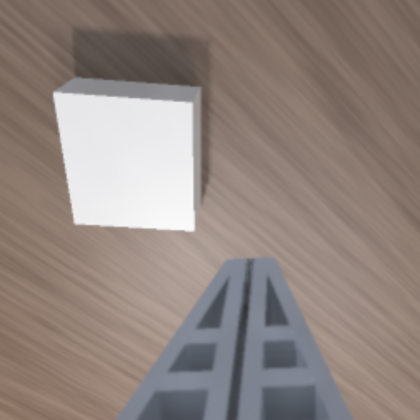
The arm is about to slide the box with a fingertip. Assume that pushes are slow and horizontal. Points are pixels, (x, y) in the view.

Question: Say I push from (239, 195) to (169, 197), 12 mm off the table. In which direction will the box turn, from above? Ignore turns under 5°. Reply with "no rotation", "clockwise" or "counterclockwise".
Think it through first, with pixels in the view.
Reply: In the view, it goes mostly left.
The center of mass is at (136, 156).
The push's line passes below the center of mass.
Pushing left, below the center of mass, turns it clockwise.
Answer: clockwise
